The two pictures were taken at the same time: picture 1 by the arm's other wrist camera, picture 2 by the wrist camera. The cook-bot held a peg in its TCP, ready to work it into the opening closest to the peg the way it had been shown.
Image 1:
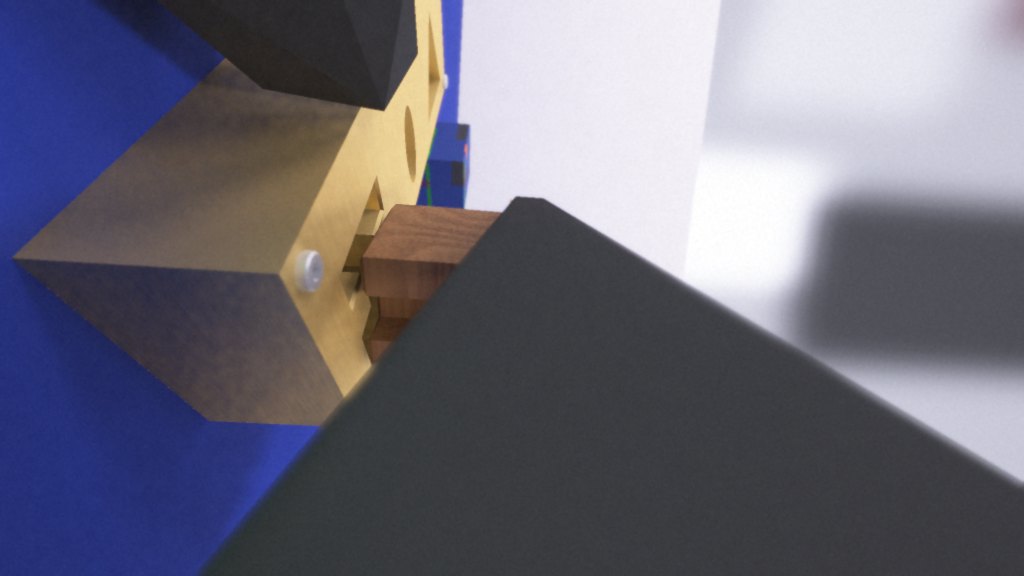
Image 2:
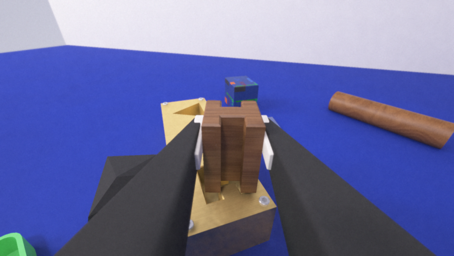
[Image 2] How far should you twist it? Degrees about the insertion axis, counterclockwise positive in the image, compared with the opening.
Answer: +19
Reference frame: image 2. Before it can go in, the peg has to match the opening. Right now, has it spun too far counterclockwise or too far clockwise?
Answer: clockwise
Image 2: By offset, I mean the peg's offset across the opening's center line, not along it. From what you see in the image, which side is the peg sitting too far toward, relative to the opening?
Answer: The right
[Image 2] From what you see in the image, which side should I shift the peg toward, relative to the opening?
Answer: The left
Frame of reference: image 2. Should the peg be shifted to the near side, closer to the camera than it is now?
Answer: Yes
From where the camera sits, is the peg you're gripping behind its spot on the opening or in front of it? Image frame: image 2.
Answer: Behind
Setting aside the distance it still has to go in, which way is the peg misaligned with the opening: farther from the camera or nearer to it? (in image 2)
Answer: Farther
